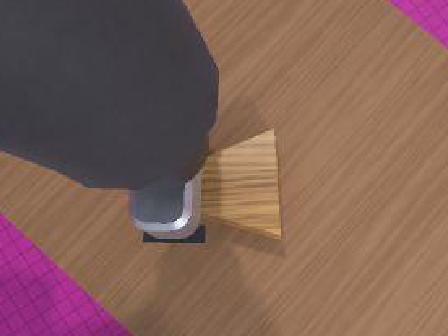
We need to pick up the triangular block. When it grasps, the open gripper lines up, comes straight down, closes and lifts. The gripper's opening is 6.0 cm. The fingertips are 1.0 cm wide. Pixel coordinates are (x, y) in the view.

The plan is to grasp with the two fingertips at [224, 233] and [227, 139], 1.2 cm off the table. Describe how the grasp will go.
It's held firmly, and lifts cleanly.
